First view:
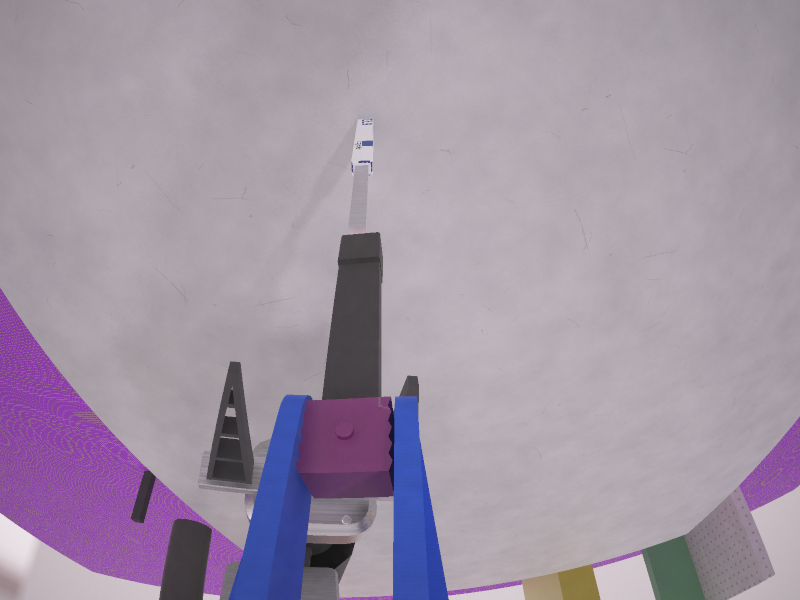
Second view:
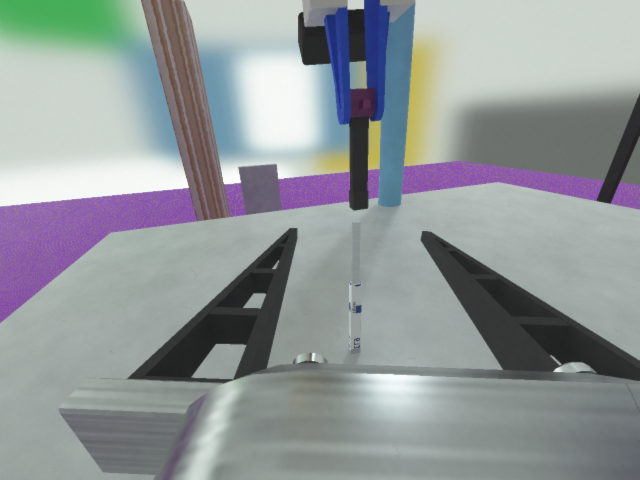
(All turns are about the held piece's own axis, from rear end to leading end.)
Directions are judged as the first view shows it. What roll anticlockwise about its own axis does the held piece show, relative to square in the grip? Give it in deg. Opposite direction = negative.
4
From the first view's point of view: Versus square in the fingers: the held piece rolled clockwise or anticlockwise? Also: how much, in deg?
Anticlockwise, 4 deg
